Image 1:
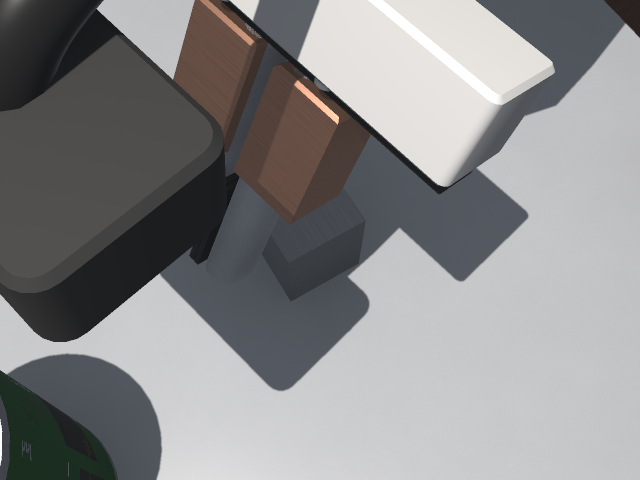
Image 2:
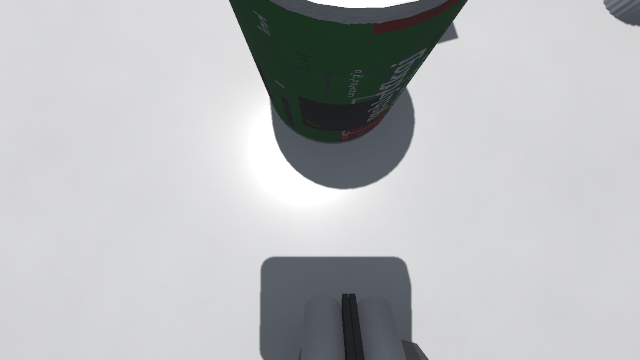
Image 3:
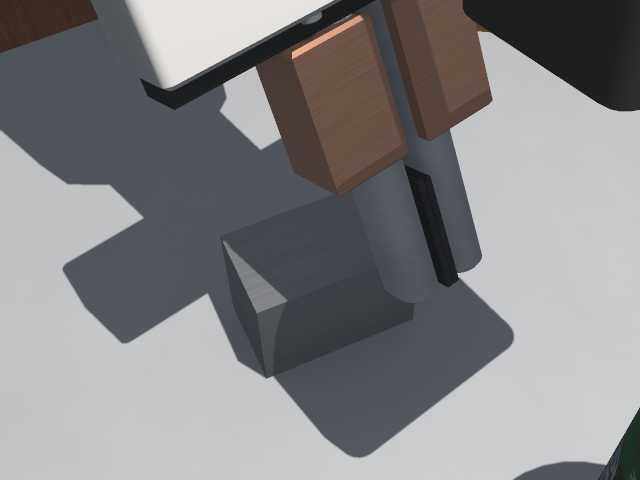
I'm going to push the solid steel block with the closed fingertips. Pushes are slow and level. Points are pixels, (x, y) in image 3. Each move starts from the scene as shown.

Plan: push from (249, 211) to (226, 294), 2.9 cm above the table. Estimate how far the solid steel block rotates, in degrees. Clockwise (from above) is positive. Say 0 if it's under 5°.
-30

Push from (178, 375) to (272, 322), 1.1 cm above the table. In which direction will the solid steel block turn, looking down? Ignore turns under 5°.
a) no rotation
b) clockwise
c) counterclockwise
a

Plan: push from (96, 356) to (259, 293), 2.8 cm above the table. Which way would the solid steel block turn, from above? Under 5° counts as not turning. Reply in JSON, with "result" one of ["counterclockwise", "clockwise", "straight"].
{"result": "straight"}

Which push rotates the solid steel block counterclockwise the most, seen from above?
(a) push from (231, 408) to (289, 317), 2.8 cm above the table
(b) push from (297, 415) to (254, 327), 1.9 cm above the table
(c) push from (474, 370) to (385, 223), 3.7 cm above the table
(c)
